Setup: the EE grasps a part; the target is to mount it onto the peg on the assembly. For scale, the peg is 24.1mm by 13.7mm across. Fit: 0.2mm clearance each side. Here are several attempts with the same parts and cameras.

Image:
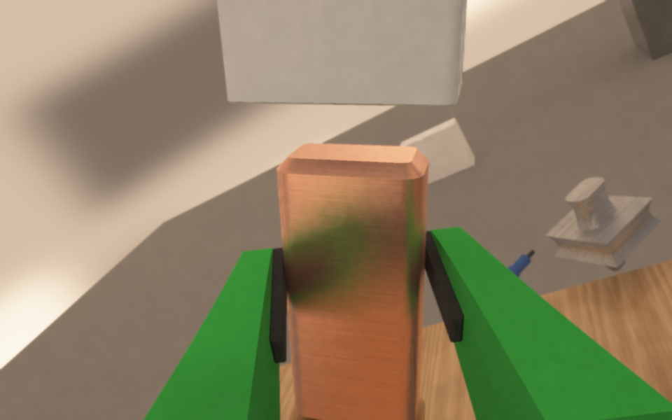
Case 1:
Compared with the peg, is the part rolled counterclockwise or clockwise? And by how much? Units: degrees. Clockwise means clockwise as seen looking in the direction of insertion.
0°

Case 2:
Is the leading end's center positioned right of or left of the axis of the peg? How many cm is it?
0.0 cm
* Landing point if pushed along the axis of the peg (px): (353, 152)
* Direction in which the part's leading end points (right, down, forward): [0.03, 0.93, 0.37]
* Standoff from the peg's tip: 1.0 cm

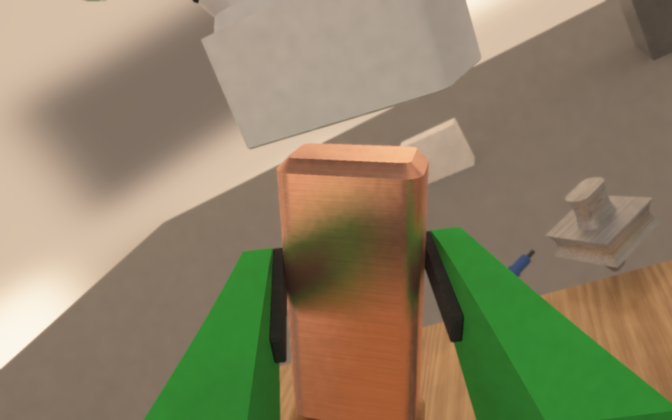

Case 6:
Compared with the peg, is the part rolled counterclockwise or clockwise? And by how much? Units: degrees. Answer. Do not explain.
11° clockwise

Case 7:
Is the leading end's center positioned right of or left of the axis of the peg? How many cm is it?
0.2 cm right
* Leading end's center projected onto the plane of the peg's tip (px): (365, 155)
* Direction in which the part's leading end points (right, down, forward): [0.35, 0.90, 0.28]
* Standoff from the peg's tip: 0.8 cm

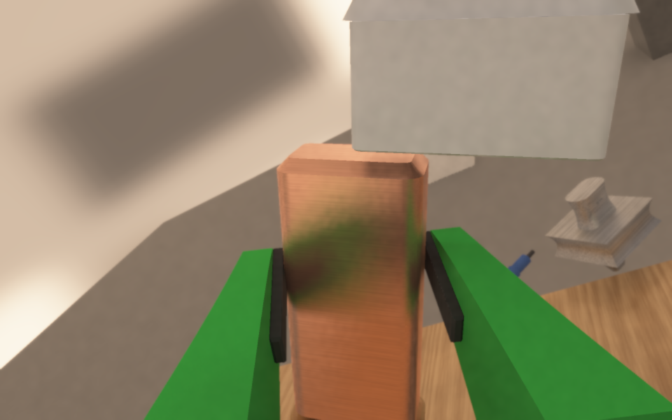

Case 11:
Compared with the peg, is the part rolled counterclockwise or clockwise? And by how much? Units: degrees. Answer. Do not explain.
0°

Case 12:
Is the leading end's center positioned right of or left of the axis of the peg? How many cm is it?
1.9 cm right
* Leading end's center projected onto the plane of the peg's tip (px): (470, 157)
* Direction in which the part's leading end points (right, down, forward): [0.03, 0.93, 0.37]
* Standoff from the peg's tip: 0.3 cm

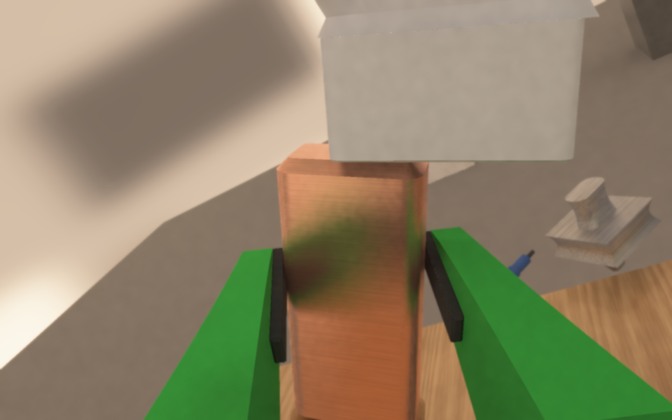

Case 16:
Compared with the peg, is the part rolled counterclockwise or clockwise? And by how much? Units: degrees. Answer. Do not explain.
1° clockwise

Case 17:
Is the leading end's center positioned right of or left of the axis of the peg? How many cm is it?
1.5 cm right
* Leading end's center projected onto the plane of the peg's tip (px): (448, 155)
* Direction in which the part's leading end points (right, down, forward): [0.07, 0.94, 0.33]
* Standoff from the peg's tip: 0.2 cm

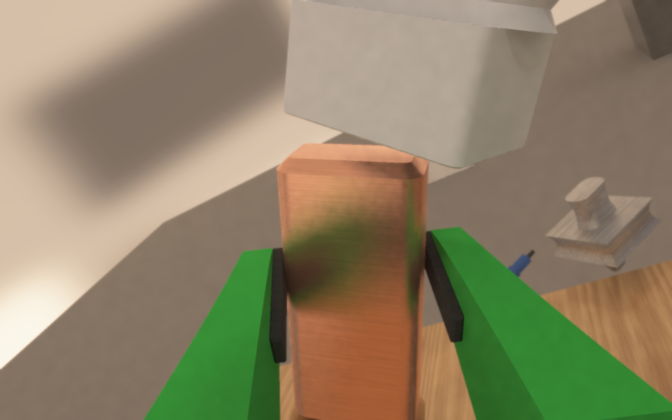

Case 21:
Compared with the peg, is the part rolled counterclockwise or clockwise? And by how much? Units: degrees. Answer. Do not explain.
26° clockwise

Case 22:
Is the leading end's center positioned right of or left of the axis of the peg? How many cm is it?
0.8 cm right
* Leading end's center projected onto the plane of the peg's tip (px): (400, 151)
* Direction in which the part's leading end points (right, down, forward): [-0.11, 0.91, 0.39]
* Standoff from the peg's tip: 0.4 cm

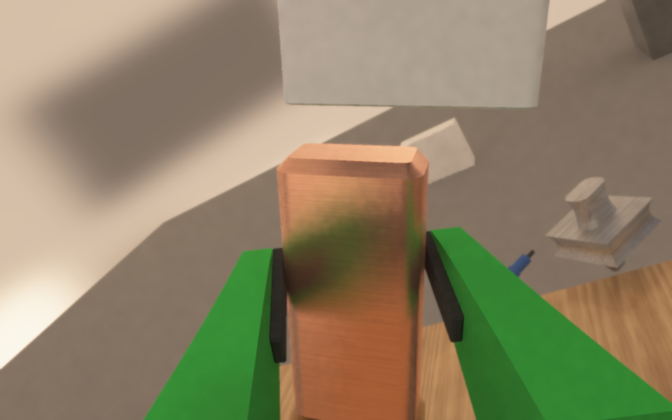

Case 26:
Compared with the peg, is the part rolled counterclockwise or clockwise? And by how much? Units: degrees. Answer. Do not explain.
1° clockwise

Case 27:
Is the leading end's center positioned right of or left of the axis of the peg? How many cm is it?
0.9 cm right
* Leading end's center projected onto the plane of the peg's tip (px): (411, 158)
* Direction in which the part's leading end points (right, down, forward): [0.03, 0.93, 0.37]
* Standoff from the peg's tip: 1.0 cm

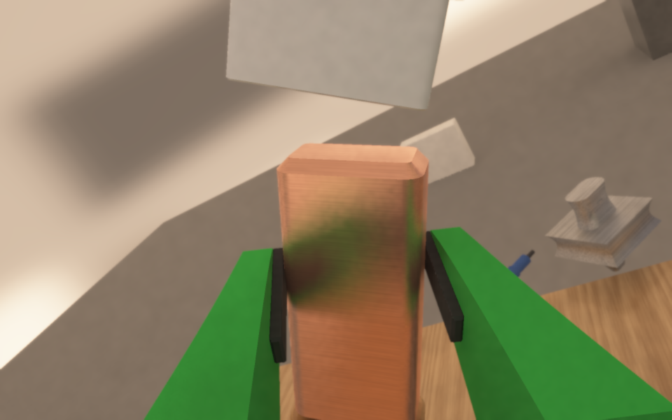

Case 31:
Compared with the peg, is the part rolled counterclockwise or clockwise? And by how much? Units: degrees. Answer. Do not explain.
7° counterclockwise

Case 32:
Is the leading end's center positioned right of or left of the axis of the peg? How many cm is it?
0.3 cm left
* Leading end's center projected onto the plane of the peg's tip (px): (335, 136)
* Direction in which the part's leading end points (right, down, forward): [-0.14, 0.92, 0.36]
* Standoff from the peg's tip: 0.9 cm

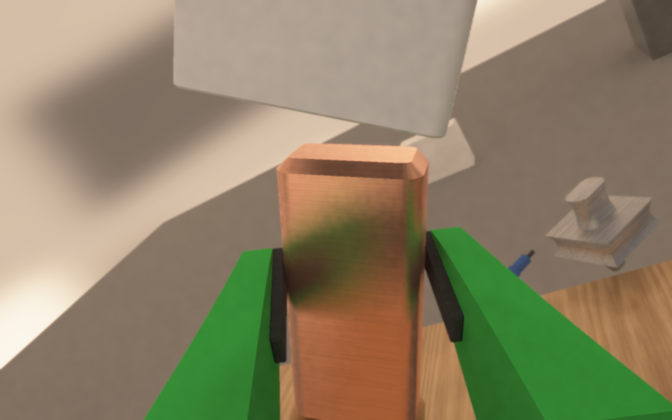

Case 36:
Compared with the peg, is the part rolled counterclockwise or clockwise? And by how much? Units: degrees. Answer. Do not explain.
0°

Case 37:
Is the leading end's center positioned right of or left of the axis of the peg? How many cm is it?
0.4 cm left
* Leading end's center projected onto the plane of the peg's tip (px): (328, 176)
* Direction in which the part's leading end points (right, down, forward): [-0.14, 0.91, 0.39]
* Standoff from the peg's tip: 1.1 cm
